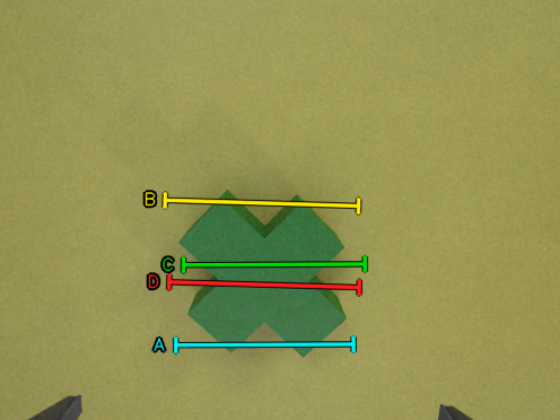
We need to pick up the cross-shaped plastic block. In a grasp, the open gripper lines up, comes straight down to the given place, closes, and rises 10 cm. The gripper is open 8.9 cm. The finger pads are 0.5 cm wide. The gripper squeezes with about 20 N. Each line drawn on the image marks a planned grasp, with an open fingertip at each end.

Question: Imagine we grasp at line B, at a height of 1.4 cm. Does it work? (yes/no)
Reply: no
